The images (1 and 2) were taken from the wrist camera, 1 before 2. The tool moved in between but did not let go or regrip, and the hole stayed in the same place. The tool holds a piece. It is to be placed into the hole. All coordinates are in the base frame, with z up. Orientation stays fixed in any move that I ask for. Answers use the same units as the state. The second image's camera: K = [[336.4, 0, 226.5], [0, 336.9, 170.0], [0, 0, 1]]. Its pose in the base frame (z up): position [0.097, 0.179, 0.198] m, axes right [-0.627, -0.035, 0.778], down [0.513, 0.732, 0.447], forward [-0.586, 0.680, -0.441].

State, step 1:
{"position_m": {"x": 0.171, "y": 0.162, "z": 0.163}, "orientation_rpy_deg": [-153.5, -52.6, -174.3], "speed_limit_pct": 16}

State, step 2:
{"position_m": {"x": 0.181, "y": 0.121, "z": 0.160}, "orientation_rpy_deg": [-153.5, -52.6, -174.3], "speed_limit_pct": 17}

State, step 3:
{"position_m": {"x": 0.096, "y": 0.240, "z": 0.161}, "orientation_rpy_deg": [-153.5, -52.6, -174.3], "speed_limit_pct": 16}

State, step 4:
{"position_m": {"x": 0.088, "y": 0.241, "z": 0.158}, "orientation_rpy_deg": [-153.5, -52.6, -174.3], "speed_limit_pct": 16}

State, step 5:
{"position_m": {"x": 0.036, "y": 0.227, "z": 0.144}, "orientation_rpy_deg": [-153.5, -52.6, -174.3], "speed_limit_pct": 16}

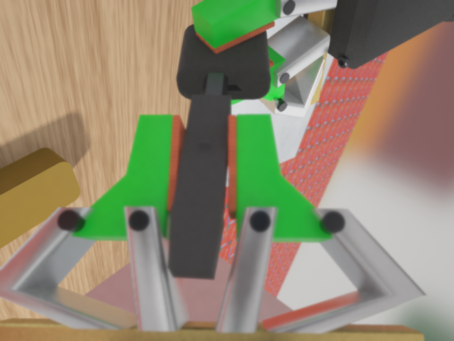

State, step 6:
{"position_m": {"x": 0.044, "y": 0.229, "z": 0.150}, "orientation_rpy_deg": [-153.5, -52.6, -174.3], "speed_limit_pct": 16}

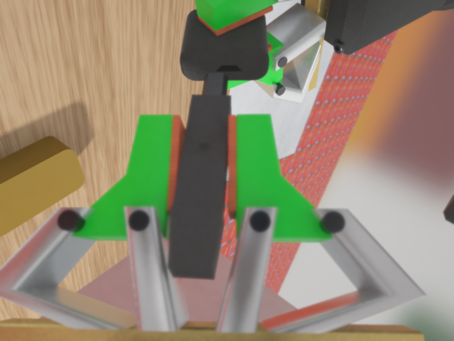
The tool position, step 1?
{"x": 0.171, "y": 0.162, "z": 0.163}

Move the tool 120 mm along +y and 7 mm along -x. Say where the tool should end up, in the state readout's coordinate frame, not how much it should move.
{"x": 0.037, "y": 0.349, "z": 0.150}

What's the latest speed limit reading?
16%
